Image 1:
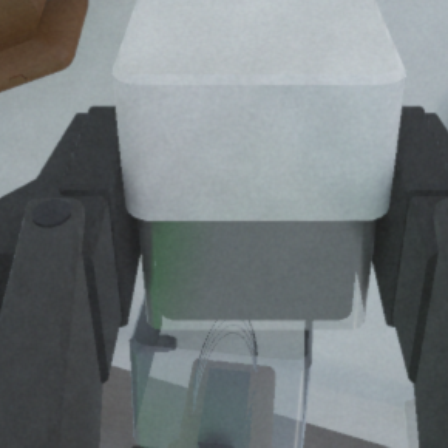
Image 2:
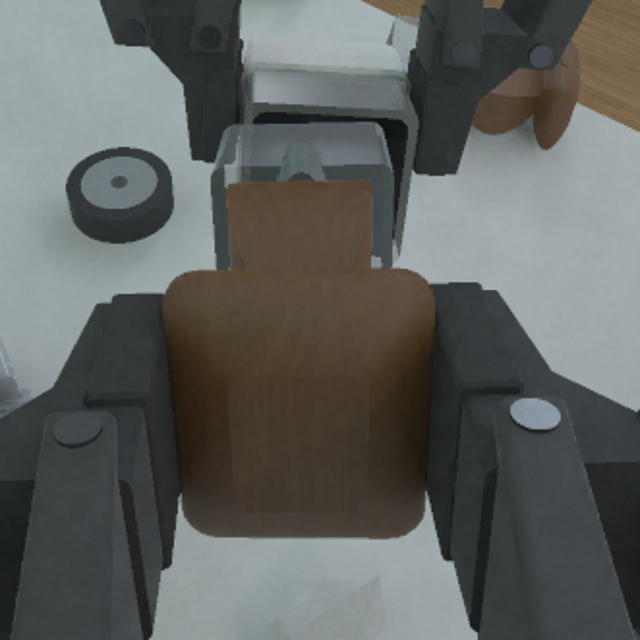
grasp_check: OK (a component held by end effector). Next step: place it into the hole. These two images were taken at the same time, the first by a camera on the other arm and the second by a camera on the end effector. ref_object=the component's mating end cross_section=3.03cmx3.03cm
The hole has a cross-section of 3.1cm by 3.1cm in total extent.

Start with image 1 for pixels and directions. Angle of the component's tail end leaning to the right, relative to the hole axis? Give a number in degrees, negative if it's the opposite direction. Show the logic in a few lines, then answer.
Tip at (229, 288)
30 mm back along its center line: (225, 402)
If it were straight, that would be at (230, 398)
The difference has a component of 5.3 px to the left
At about 5.01 px/mm, that's 5.3 / 5.01 = 1.1 mm
Its tail end leans asin(1.1 / 30) = 2° that way, so its tip points to the right
=> -2
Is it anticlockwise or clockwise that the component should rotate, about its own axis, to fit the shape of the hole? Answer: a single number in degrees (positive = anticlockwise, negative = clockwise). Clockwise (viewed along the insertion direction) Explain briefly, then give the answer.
Across its tip, its midline runs from (150, 280) to (309, 295)
Matched to the hole, that would run from (149, 286) to (308, 290)
So it's rolled about 5° anticlockwise
=> -5
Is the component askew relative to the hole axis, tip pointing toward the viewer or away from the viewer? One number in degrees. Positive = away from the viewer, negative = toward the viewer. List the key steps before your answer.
Tip at (229, 288)
30 mm back along its center line: (225, 402)
If it were straight, that would be at (230, 398)
The difference has a component of 4.8 px toward the viewer
At about 4.51 px/mm, that's 4.8 / 4.51 = 1.1 mm
Its tail end leans asin(1.1 / 30) = 2° that way, so its tip points away from the viewer
=> 2
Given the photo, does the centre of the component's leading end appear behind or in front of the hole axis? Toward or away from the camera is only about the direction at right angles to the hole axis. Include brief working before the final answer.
Image 1: tip at (229, 288), hole at (254, 250)
Image 2: tip at (304, 195), hole at (325, 187)
Let g be the gap along the axis, d the offset away from image 1's camera, and s the offset to the right in image 1
s ≈ -4.6 mm
In image 1 it looks 6.6 mm out along the axis: 0.73 g - 0.68 d - 0.02 s = 6.6
In image 2 it looks 1.1 mm out along the axis: 0.41 g + 0.89 d + 0.18 s = 1.1
Solving: g = 7.7 mm, d = -1.4 mm
=> in front
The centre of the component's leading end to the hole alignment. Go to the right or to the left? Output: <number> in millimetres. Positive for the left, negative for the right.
-4.6
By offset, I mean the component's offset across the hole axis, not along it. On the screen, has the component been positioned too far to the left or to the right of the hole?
It has been positioned too far to the left.
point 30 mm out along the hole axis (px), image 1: (253, 366)
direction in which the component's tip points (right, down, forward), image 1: [0.03, -0.90, -0.43]
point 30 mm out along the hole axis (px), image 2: (333, 257)
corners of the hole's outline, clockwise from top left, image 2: (253, 110), (410, 119), (391, 257), (246, 249)
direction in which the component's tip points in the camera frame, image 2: [0.05, -0.41, 0.91]
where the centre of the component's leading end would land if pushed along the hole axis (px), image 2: (303, 179)
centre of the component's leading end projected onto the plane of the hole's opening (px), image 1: (228, 256)
